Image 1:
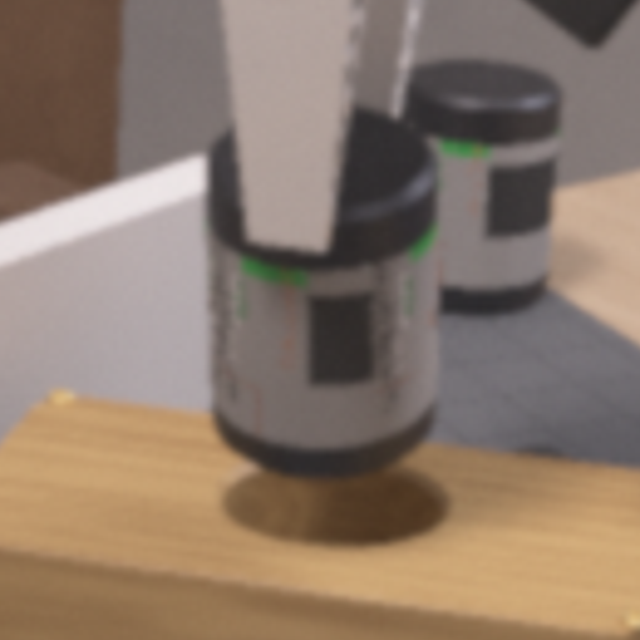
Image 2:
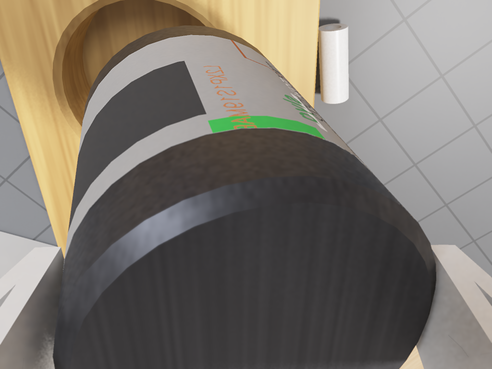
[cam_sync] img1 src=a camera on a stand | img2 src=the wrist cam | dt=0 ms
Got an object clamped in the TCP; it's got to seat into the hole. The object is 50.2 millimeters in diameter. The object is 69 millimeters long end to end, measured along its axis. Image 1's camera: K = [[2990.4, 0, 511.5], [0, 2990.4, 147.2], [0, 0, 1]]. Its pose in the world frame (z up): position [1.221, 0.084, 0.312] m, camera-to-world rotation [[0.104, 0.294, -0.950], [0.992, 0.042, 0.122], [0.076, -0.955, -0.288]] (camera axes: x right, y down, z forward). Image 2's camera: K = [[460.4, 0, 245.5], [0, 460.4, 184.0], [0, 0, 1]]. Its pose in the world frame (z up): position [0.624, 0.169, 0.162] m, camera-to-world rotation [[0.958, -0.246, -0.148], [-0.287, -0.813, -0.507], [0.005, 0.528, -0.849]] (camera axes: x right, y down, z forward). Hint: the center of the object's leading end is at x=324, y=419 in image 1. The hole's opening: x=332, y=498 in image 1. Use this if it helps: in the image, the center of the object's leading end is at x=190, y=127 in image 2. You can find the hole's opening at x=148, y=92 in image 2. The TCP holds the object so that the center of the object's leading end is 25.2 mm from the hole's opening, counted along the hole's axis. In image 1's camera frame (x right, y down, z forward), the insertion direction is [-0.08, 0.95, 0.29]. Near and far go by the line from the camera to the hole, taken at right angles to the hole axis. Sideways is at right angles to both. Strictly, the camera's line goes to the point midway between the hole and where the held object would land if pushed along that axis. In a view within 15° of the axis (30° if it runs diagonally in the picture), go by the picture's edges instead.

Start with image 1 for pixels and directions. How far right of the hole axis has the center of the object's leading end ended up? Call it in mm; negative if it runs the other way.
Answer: -3.0

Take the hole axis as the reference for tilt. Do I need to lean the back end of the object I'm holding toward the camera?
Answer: No.

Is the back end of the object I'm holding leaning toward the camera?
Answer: Yes.

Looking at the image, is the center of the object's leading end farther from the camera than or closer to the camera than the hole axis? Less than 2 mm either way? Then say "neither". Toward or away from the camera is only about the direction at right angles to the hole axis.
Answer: closer

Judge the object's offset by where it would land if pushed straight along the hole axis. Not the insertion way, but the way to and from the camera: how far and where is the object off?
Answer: 14.6 mm too close to the camera

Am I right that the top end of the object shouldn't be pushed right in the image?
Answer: No

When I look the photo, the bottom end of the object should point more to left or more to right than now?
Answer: left
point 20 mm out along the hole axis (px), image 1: x=337, y=417
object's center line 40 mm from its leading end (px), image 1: x=322, y=268
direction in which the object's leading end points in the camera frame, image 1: [-0.02, 0.87, 0.50]
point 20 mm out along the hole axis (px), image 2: x=134, y=119
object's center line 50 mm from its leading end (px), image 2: x=233, y=258
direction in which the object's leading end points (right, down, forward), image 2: [-0.24, -0.52, 0.82]
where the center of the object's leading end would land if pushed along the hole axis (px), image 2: x=198, y=91
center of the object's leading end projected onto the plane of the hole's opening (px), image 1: x=317, y=523
